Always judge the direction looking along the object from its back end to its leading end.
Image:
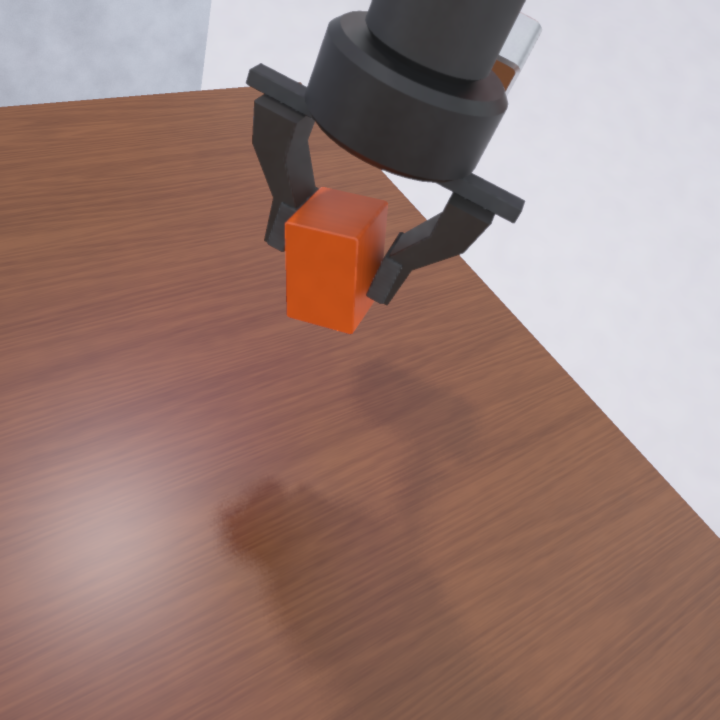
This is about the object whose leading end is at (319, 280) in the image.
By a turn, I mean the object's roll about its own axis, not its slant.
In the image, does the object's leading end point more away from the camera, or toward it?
Toward
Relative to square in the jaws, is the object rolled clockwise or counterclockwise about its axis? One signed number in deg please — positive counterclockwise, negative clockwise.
-18
